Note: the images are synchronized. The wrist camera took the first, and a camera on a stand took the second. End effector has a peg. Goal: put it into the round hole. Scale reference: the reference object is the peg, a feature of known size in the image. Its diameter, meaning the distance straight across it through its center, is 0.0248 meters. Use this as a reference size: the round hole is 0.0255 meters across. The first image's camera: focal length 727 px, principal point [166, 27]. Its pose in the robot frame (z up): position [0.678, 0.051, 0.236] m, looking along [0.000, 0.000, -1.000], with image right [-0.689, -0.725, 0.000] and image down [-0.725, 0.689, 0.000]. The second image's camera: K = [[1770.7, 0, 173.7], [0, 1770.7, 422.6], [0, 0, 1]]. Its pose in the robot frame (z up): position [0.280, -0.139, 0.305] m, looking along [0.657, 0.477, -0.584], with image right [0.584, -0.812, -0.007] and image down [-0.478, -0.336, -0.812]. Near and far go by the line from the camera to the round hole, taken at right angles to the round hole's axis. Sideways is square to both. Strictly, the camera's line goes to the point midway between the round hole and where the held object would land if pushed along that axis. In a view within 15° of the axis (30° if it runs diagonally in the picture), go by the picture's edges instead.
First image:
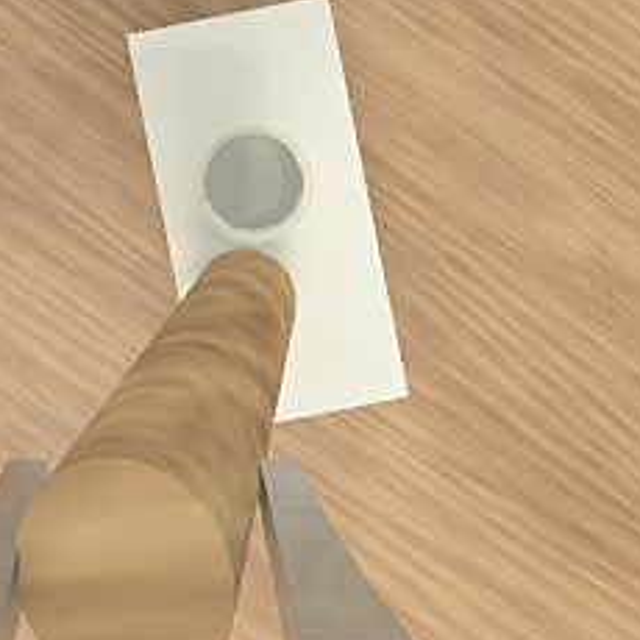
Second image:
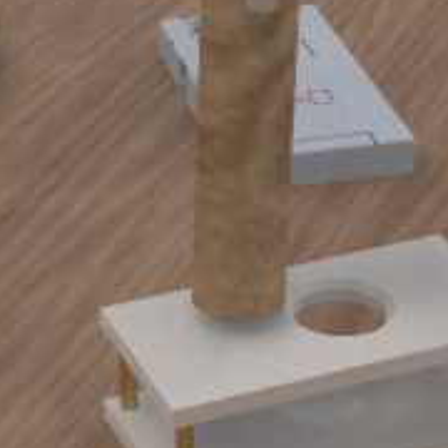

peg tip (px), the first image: [246, 299]
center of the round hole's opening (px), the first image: [254, 184]
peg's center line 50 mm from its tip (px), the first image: [211, 377]
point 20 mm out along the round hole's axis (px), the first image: [265, 204]
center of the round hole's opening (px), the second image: [340, 306]
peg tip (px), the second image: [237, 302]
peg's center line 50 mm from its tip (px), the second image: [245, 116]
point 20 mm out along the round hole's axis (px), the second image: [344, 241]
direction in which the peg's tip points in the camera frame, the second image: [-0.03, 0.93, 0.37]
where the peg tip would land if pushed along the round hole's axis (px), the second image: [237, 312]
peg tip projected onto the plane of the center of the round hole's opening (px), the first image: [244, 294]
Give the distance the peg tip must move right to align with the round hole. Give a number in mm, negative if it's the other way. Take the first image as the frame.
12
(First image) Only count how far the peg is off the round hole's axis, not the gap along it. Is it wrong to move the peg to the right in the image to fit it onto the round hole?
No
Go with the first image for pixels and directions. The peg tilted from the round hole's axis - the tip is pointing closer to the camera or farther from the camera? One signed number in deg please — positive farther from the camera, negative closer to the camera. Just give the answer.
9.2
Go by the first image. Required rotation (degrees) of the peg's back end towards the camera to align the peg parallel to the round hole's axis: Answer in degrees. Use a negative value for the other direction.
-9.2
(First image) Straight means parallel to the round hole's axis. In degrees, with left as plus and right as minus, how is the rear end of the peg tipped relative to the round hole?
+10.9°
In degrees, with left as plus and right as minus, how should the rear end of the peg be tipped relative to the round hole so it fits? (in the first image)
-10.9°
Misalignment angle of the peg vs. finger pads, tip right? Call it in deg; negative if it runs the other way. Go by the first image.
13.5
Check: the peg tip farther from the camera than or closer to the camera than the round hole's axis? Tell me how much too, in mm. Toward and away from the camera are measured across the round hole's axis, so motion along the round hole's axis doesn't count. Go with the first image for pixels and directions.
farther, 25 mm
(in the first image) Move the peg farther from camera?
No
